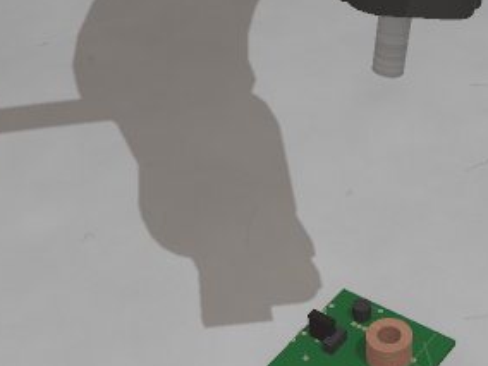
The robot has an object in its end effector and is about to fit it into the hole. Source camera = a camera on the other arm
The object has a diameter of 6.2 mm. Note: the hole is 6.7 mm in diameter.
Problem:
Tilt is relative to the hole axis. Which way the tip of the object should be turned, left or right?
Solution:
It should be turned to the right.
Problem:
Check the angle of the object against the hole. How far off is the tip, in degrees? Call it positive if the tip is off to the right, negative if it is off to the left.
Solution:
-7.9°
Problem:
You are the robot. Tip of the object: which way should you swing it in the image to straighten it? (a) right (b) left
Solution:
a
